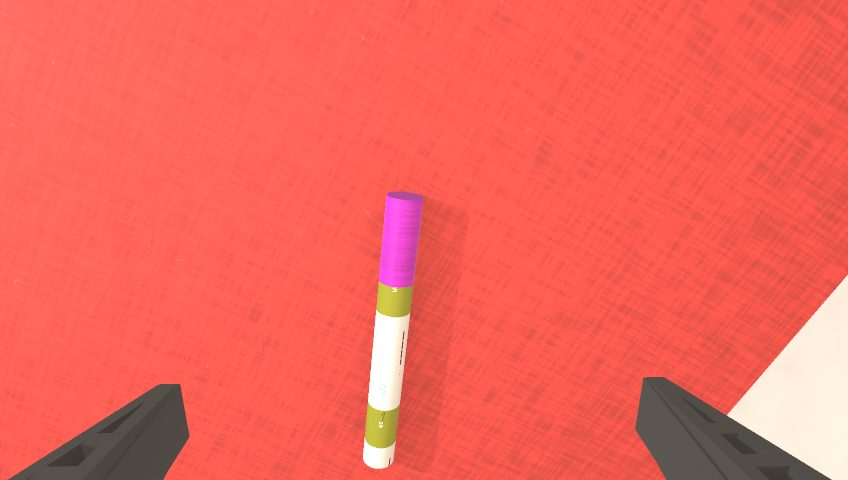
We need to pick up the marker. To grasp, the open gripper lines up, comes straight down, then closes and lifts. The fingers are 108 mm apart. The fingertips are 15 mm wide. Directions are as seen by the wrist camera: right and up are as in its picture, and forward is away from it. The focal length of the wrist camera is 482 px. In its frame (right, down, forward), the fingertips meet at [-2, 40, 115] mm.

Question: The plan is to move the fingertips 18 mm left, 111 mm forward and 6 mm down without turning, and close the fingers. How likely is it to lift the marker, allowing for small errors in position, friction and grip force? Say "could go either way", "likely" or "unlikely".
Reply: could go either way

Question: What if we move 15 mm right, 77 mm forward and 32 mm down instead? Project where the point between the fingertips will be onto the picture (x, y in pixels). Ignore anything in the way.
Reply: [455, 419]

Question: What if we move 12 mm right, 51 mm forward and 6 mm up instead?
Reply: [451, 338]
